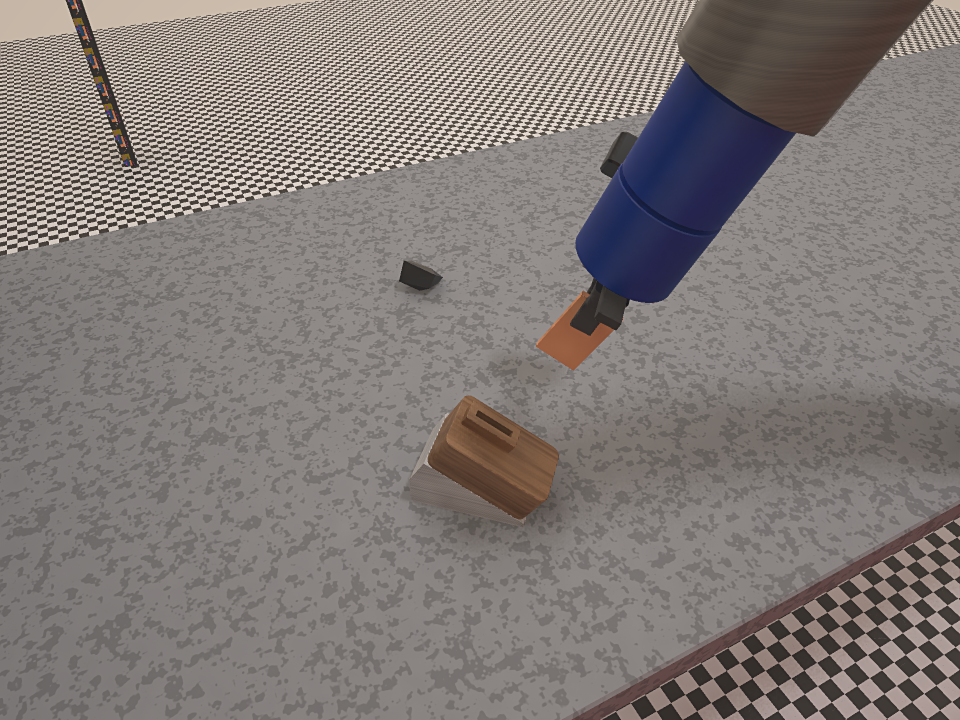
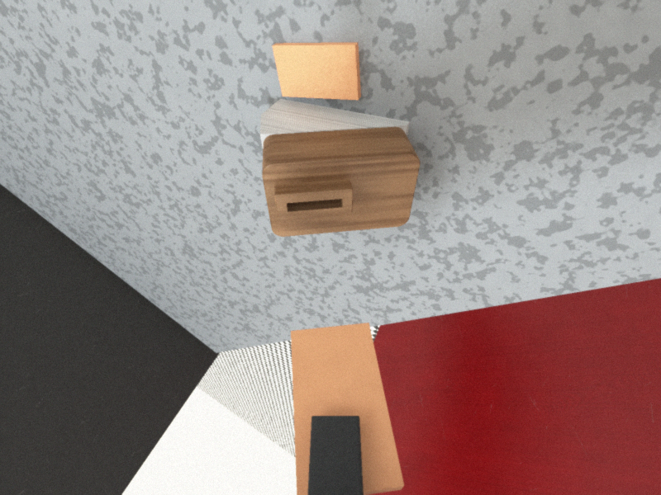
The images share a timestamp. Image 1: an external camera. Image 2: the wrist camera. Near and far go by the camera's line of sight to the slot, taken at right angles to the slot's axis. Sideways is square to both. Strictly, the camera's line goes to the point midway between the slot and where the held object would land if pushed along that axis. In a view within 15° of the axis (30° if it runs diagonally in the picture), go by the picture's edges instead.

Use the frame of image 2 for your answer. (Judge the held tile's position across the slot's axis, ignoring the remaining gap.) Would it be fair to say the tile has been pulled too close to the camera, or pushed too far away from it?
pulled
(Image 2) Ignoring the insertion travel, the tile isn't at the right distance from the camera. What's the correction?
Move it farther from the camera.
